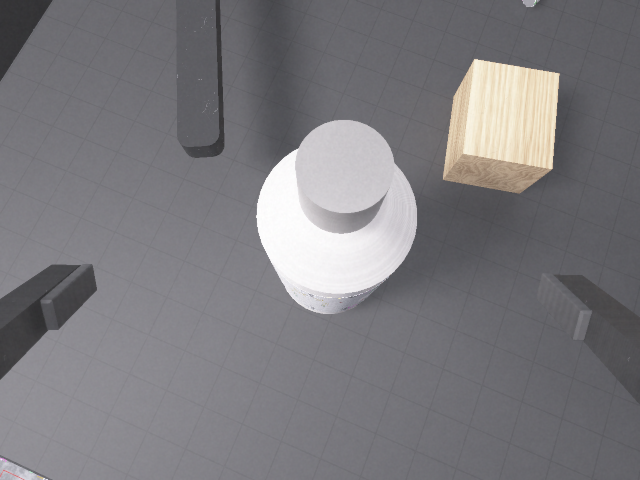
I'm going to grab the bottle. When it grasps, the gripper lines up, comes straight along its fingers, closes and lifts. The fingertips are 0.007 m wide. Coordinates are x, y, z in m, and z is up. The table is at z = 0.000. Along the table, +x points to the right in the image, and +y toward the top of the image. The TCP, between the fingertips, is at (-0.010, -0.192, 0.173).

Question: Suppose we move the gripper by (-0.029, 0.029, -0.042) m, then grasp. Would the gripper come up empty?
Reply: Yes

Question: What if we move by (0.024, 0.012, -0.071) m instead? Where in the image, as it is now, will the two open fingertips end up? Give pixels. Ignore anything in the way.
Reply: (249, 272) and (509, 278)

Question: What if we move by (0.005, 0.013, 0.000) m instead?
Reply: (121, 220) and (551, 229)

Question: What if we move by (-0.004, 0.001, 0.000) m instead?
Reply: (78, 273) and (520, 282)

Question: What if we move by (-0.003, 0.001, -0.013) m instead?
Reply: (107, 279) and (500, 287)

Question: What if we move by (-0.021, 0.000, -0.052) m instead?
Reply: (106, 299) and (405, 305)

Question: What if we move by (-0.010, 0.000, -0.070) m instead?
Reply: (157, 303) and (425, 309)
